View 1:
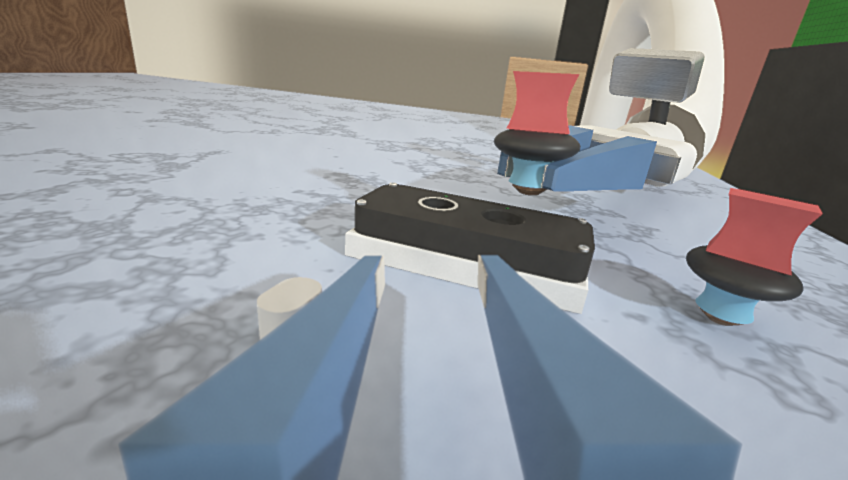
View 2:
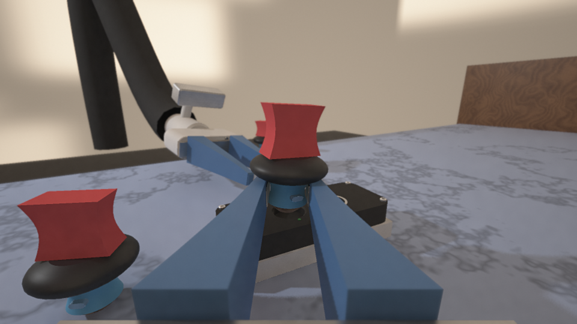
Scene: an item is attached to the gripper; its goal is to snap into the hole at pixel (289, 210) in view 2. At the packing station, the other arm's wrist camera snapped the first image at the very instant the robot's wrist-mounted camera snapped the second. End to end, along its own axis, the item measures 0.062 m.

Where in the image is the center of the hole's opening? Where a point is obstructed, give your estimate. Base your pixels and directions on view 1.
[503, 216]
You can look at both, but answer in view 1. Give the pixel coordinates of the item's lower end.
[529, 193]
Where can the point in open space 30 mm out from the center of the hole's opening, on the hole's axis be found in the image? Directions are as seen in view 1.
[512, 161]
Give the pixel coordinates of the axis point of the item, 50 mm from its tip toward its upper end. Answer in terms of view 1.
[542, 98]
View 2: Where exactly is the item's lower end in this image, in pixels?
[286, 208]
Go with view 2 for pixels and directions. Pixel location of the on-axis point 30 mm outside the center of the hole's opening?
[289, 169]
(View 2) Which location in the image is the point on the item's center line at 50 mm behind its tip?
[291, 126]
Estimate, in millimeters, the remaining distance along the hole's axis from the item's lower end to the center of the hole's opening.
11 mm
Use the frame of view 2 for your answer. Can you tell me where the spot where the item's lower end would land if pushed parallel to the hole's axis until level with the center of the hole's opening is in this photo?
[286, 224]
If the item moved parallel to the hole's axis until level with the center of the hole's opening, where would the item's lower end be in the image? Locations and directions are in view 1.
[525, 211]
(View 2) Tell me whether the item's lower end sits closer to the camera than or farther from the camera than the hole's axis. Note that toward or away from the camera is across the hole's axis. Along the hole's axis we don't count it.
Closer
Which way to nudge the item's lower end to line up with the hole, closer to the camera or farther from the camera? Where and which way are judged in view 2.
Farther
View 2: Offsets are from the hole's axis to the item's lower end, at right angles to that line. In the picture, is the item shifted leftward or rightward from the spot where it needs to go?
It's shifted leftward.
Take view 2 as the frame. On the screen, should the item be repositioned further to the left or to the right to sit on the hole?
It should be repositioned further to the right.
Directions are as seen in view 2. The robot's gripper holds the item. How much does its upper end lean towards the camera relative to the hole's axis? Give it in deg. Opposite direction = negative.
0
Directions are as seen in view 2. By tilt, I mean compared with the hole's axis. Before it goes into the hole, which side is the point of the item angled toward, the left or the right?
It's angled toward the left.
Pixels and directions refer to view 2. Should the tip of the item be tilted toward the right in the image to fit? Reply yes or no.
yes
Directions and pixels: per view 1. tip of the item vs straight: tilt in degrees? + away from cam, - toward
-2°
